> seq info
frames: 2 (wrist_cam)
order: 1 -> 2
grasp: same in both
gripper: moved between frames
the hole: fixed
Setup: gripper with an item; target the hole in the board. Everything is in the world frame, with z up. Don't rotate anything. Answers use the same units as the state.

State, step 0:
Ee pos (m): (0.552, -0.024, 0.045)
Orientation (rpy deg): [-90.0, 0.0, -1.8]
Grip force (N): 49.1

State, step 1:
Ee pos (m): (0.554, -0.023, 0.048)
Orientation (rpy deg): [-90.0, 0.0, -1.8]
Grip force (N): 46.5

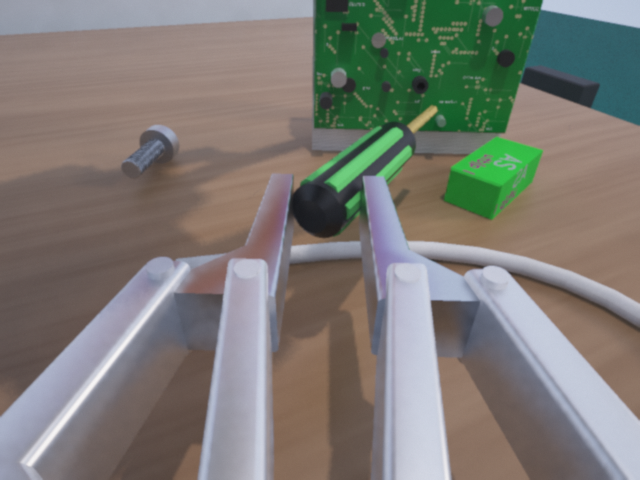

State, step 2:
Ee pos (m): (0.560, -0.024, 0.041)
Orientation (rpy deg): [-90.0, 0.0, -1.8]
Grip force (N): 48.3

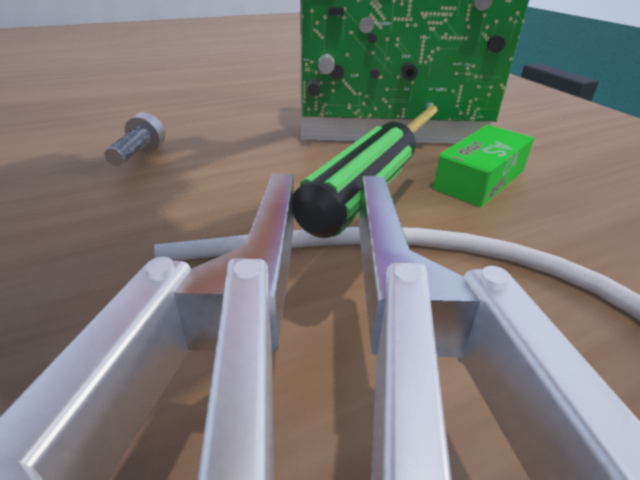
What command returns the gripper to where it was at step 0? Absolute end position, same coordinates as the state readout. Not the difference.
(0.552, -0.024, 0.045)
